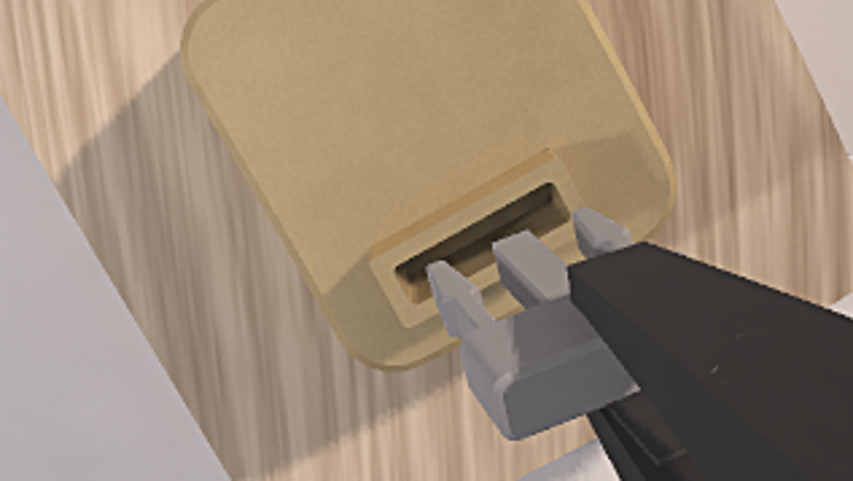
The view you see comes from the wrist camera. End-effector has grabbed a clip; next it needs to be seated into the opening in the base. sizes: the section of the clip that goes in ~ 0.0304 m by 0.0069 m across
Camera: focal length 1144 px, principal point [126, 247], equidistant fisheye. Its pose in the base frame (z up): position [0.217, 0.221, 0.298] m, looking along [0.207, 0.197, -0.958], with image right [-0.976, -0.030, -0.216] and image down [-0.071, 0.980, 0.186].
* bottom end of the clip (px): [513, 255]
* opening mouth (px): [482, 244]
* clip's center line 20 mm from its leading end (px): [565, 306]
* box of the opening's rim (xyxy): [391, 179, 573, 307]
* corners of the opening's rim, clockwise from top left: [391, 268], [552, 179], [573, 219], [412, 307]
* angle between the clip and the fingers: 0°
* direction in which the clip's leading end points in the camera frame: [-0.05, -0.34, 0.94]
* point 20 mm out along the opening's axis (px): [493, 268]
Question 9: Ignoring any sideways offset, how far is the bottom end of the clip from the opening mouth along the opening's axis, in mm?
Can't tell exactly when looking along the axis: probably 4 to 24 mm. A look from the side would settle it.
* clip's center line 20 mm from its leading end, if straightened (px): [529, 284]
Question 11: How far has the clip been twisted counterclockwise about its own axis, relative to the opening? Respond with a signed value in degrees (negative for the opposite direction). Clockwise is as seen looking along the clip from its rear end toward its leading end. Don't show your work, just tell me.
-12
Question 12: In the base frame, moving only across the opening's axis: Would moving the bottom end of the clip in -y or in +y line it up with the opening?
+y
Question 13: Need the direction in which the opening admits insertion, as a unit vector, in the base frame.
[0.00, 0.00, -1.00]
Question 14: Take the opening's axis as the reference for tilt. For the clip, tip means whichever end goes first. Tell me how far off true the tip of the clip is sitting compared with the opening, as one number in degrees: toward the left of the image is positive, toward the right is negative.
15°
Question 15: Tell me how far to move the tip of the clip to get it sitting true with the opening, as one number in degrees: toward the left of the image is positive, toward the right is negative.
-15°
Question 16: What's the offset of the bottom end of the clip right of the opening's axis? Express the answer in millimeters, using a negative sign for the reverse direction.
+3.0
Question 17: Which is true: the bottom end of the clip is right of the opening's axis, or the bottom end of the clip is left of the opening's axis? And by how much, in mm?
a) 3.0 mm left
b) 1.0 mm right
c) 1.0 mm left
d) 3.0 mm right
d
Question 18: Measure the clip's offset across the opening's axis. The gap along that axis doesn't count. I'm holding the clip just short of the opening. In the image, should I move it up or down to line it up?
down
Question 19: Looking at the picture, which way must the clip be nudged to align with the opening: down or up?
Down
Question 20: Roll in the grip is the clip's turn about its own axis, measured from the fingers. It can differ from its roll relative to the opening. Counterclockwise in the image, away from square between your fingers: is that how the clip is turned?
Yes
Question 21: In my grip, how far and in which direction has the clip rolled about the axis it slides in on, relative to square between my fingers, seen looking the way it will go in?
4° counterclockwise
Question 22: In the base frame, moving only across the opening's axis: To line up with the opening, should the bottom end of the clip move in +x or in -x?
+x
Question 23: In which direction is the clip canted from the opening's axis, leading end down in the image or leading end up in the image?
up
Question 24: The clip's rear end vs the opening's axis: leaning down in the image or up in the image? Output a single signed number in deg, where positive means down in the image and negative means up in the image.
+9
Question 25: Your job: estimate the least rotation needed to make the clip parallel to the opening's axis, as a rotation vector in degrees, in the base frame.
[8, 16, 0]
